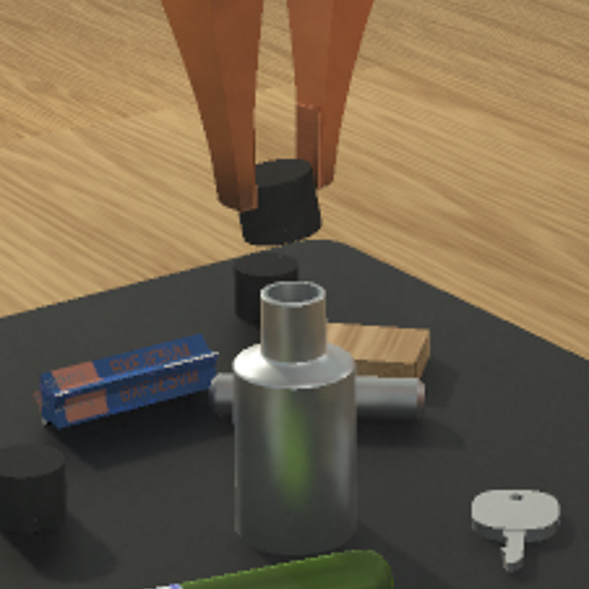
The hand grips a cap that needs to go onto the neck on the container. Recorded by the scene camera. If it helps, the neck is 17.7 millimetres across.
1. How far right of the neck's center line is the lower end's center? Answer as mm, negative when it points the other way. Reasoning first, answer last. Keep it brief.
Lower end at (282, 231), neck at (293, 292)
Gap along the axis ≈ 15.1 mm
Pushed straight on, it lands at (283, 284)
Its miss has a component of 9.4 px left
Scale that way ≈ 3.73 px/mm
Offset = 9.4 / 3.73 = 2.5 mm
So: -2.5

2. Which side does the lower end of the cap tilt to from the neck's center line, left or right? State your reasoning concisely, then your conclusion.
Lower end at (282, 231)
10 mm back along its center line: (276, 196)
If it were straight, that would be at (282, 196)
The difference has a component of 6.1 px left
At about 3.76 px/mm, that's 6.1 / 3.76 = 1.6 mm
Its back end leans asin(1.6 / 10) = 9° that way, so its lower end points right
So: right

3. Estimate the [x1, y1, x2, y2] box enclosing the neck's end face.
[260, 280, 326, 304]

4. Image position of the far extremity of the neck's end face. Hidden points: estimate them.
(292, 280)

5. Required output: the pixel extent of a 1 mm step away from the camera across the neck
1.4

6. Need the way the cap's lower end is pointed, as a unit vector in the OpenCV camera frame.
[0.17, 0.95, 0.26]
